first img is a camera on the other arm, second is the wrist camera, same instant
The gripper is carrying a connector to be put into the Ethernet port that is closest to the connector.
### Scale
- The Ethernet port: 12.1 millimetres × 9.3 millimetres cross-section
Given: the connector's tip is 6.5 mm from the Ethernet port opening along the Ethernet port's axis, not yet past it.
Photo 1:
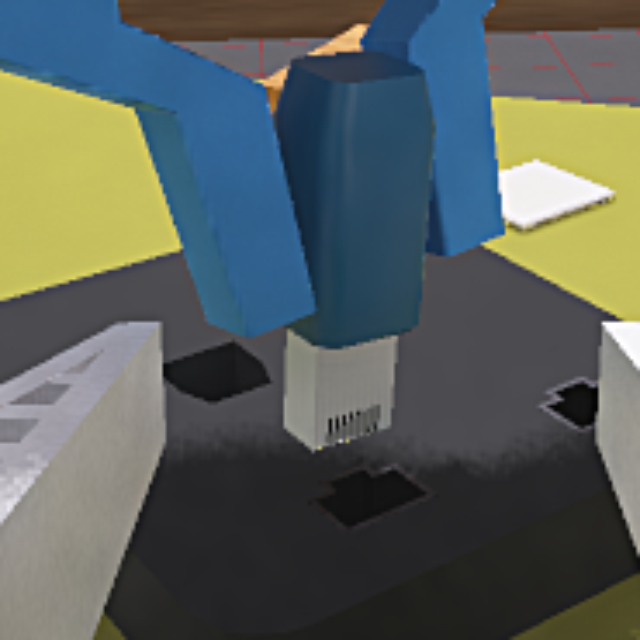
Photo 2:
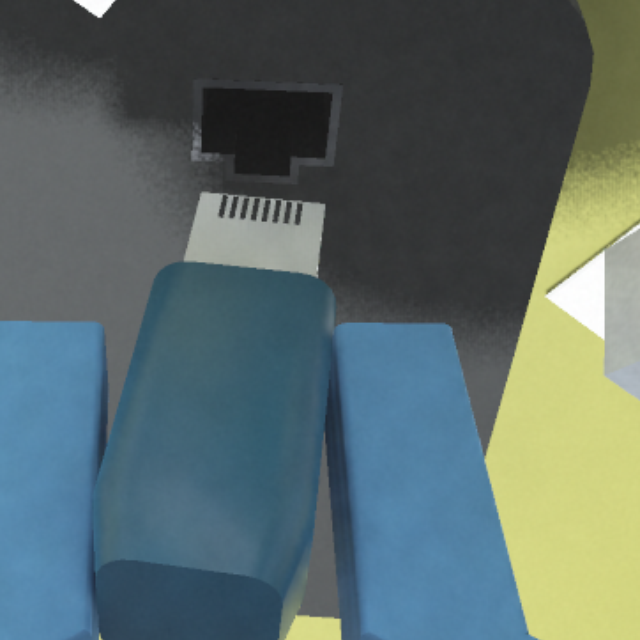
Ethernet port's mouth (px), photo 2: (265, 123)

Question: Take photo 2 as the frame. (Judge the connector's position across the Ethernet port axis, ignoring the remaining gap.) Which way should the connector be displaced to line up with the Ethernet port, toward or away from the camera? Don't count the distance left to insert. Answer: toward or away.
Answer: toward

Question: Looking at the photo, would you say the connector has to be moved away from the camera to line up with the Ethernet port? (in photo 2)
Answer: No
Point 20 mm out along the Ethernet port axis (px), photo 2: (259, 250)
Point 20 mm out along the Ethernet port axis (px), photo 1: (370, 356)
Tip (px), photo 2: (261, 225)

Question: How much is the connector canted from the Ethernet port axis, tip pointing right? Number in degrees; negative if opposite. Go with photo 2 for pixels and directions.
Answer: 4.8
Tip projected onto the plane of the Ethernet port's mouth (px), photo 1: (338, 472)
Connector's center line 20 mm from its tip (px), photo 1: (345, 281)
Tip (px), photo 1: (337, 428)
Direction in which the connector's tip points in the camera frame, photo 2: [0.17, -0.69, 0.71]
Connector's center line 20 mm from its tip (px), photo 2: (234, 366)
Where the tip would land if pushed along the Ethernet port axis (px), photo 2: (262, 186)
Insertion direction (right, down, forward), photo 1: [0.00, 0.86, 0.51]
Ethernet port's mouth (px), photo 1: (371, 497)

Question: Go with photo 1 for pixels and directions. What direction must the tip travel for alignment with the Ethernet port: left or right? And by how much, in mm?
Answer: 4 mm right

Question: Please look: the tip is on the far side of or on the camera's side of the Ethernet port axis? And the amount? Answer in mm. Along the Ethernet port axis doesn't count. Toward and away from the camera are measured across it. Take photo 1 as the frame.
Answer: 6 mm to the far side

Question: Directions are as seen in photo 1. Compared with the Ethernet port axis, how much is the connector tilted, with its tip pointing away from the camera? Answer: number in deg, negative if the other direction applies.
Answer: -2.8

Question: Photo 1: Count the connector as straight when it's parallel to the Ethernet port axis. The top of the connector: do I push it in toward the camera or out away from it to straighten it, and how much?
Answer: In toward the camera, 2.8 degrees
